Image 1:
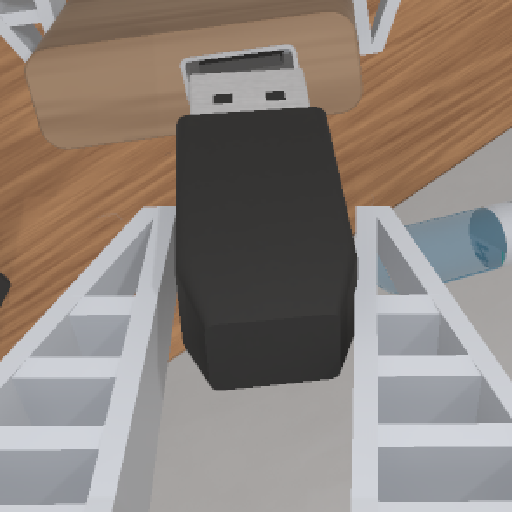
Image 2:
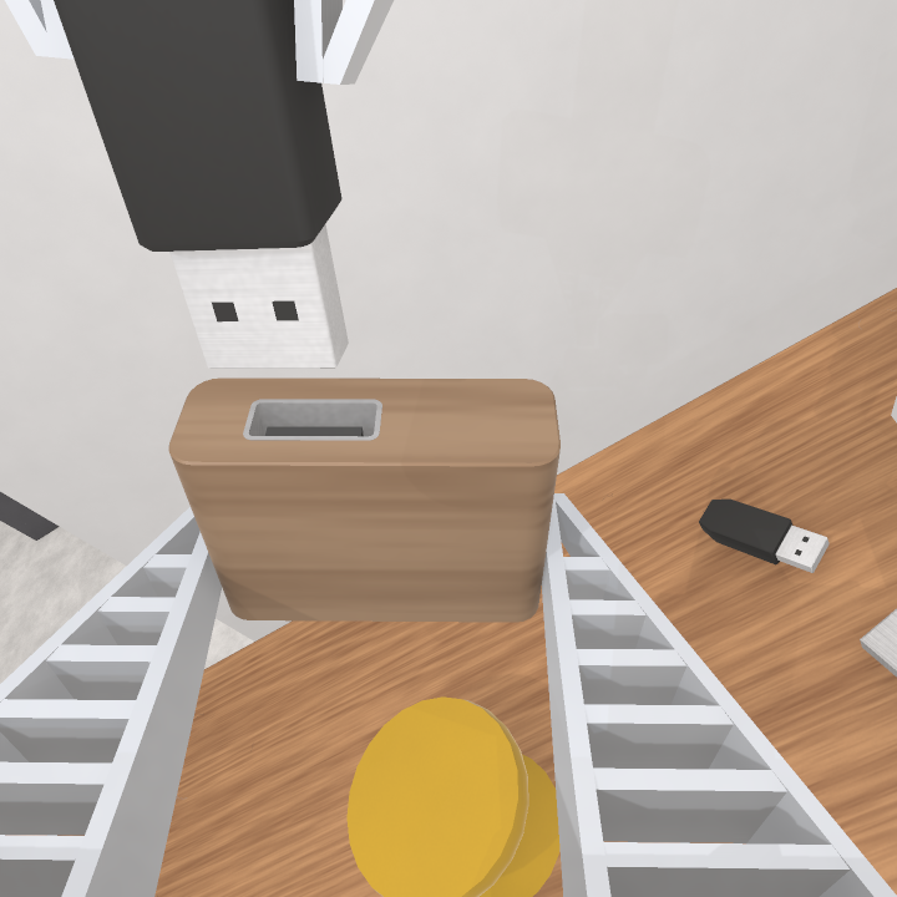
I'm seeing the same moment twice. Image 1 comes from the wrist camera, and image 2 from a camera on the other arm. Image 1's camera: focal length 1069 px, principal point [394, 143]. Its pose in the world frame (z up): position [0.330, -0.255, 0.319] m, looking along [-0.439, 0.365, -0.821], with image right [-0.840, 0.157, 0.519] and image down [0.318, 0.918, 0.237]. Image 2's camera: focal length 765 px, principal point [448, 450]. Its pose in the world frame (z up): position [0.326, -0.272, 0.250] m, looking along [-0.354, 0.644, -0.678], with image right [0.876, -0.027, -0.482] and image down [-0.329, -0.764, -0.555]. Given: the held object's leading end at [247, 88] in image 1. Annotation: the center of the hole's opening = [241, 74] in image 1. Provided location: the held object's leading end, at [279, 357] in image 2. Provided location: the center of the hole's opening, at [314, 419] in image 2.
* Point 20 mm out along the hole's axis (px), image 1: [228, 148]
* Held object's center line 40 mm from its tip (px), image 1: [274, 349]
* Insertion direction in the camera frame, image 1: [-0.07, -0.42, 0.90]
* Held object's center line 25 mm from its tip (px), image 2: [198, 46]
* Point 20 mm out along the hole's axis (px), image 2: [280, 241]
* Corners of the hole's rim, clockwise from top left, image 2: [257, 403], [377, 403], [373, 436], [247, 436]
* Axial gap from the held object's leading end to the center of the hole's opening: 9.5 mm
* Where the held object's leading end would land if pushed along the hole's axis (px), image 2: [295, 432]
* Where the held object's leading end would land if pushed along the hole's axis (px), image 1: [252, 57]
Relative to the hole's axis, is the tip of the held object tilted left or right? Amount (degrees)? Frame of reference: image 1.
Left, 7°
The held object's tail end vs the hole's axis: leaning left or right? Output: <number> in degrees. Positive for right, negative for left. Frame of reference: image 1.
7
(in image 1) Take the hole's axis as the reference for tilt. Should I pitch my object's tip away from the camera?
Yes.
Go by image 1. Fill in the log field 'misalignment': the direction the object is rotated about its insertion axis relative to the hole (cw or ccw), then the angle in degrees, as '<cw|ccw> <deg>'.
cw 7
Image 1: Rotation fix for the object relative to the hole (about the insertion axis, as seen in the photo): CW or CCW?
CCW
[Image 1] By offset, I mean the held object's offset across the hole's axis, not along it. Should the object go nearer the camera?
No
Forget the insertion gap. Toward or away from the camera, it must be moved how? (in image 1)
Away from the camera
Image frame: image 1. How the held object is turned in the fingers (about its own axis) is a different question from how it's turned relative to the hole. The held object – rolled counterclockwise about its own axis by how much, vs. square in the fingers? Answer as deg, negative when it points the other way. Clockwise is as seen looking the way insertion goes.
-1
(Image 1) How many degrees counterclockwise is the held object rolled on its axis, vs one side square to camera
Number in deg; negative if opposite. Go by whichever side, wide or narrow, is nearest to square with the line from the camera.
-2
